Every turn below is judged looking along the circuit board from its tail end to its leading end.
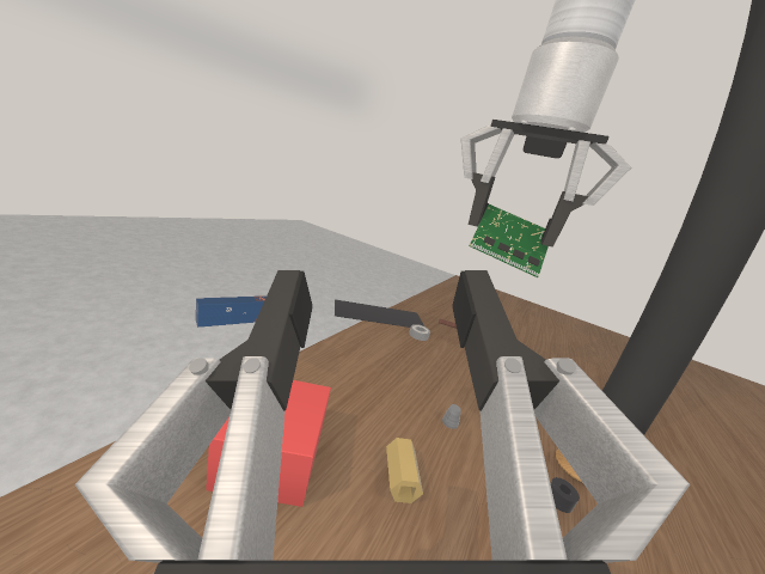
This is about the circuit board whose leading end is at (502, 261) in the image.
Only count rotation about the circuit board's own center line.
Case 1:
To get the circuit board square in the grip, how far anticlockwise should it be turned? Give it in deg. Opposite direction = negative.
-13
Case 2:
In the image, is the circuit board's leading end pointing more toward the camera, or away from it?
toward
